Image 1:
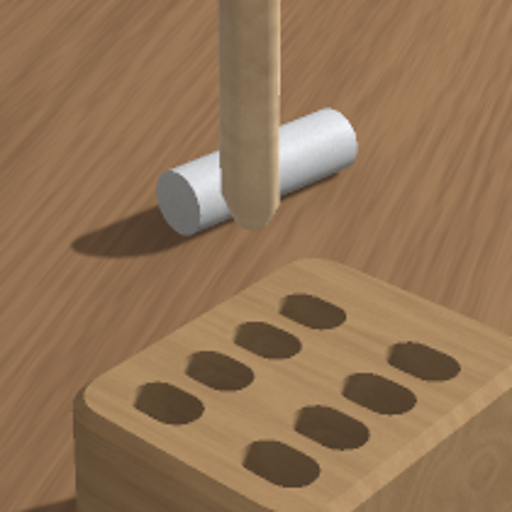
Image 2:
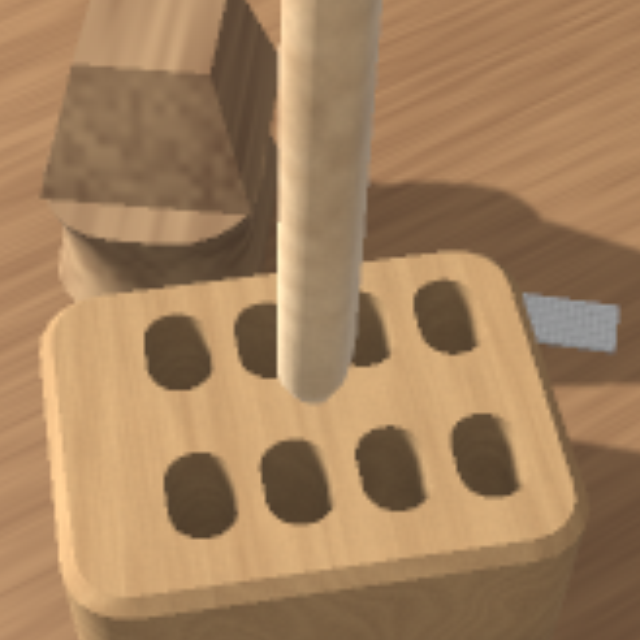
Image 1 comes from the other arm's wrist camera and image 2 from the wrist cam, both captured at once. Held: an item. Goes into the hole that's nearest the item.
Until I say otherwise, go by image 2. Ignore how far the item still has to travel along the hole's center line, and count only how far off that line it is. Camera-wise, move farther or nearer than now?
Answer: Farther

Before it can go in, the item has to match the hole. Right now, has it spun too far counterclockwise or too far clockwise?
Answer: clockwise

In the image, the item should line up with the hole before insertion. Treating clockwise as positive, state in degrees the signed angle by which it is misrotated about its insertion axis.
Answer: +24°

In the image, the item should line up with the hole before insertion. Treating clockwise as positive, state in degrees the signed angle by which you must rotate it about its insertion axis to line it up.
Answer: -24°

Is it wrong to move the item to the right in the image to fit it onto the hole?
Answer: Yes
